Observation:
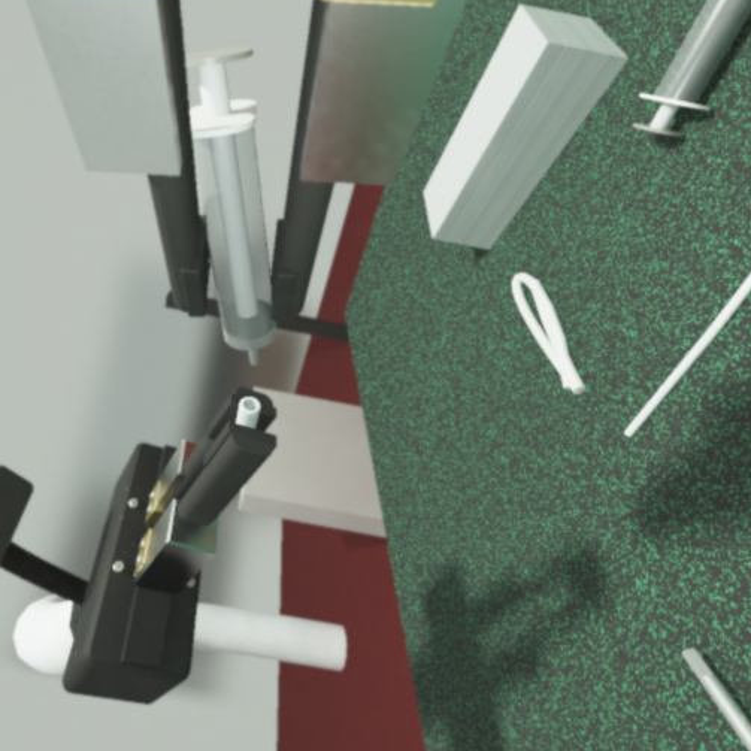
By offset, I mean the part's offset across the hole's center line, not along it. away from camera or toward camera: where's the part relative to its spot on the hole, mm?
away from camera, 2.0 mm
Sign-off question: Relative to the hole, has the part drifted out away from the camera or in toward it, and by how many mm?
Out away from the camera, 2.0 mm
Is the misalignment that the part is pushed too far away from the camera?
Yes
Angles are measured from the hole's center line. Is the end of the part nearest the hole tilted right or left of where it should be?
right
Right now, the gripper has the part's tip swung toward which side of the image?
Right
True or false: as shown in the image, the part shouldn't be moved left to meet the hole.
True
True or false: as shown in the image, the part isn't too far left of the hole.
False
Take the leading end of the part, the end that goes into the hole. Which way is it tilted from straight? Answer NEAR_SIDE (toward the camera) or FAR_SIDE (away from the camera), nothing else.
NEAR_SIDE
